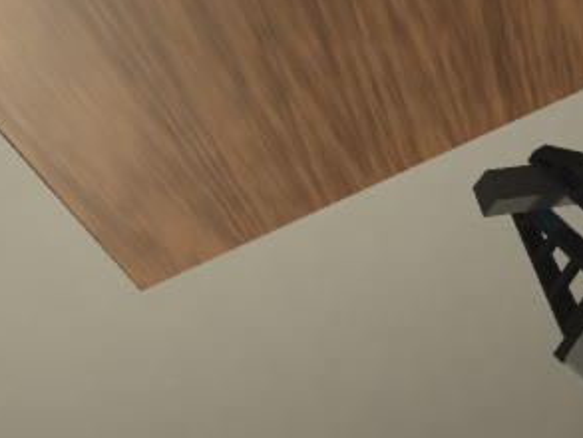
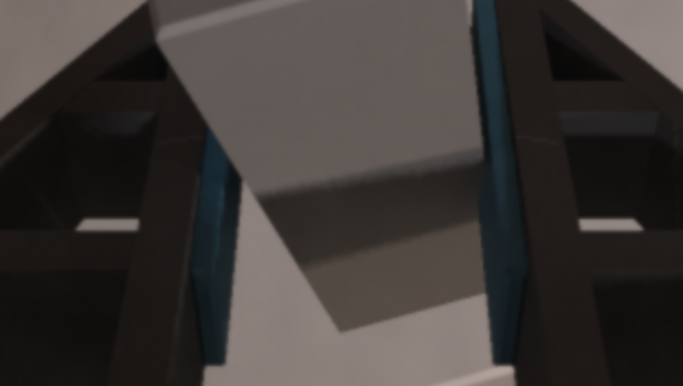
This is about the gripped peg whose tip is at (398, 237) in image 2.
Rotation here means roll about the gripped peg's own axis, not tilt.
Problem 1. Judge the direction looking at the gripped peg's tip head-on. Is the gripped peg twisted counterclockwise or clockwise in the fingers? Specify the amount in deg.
14° clockwise

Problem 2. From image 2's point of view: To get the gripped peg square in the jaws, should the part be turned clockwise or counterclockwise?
clockwise

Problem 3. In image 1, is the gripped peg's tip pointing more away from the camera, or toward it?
toward

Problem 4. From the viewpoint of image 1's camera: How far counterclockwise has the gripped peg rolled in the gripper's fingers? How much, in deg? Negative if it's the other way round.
-14

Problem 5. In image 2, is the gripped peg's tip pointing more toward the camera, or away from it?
away

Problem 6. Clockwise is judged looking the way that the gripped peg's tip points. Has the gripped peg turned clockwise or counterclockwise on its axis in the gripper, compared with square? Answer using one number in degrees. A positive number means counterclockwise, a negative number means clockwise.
14
